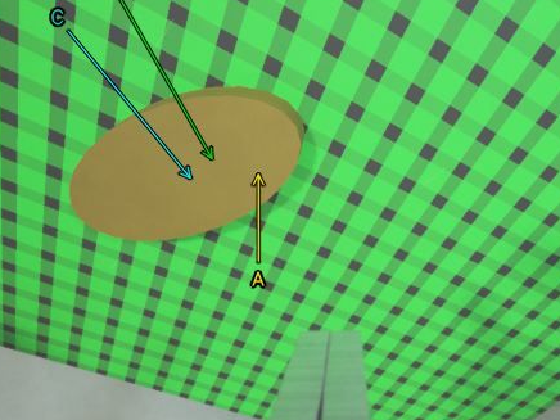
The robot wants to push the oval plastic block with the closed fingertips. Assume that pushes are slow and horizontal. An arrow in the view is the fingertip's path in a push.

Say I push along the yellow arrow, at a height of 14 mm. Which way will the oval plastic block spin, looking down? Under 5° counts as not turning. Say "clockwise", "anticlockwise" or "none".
anticlockwise
